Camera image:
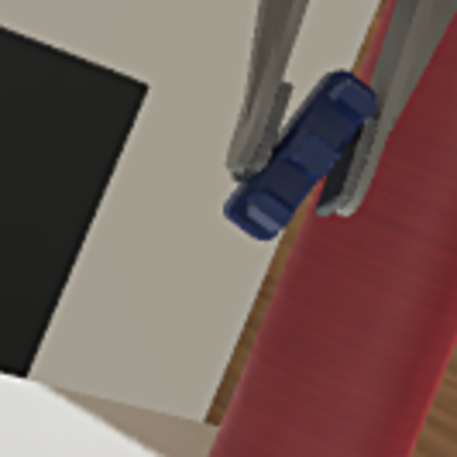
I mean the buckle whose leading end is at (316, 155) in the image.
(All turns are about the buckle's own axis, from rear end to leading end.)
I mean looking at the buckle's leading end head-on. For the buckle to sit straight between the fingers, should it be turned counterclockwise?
yes
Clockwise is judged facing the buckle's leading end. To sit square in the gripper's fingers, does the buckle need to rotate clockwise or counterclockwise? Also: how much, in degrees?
counterclockwise, 15 degrees
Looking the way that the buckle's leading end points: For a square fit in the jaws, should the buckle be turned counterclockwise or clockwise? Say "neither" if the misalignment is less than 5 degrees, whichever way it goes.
clockwise
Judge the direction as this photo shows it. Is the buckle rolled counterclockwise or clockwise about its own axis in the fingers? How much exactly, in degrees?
clockwise, 15 degrees
